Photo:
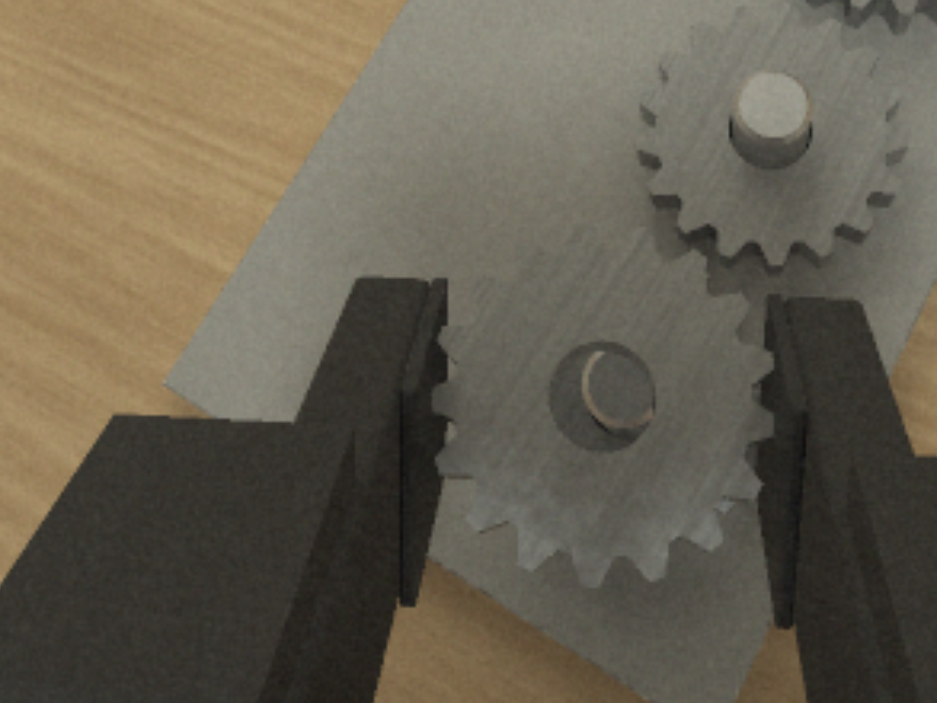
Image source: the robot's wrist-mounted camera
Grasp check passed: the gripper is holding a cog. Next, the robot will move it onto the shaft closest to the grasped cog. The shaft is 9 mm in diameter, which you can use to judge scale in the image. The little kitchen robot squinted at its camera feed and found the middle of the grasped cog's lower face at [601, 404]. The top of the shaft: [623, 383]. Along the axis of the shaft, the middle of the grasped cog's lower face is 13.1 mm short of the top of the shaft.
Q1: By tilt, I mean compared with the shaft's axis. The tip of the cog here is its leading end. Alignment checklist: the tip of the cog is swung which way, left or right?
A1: left
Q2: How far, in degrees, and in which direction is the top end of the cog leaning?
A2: 5° to the right
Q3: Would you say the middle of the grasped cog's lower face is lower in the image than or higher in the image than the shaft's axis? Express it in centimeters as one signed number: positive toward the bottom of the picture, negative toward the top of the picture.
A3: 0.3
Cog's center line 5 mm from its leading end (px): [602, 398]
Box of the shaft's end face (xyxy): [588, 347, 659, 420]
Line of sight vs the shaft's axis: 7°
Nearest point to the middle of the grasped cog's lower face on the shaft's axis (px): [614, 368]
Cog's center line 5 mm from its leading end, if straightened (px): [597, 399]
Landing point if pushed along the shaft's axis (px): [611, 416]
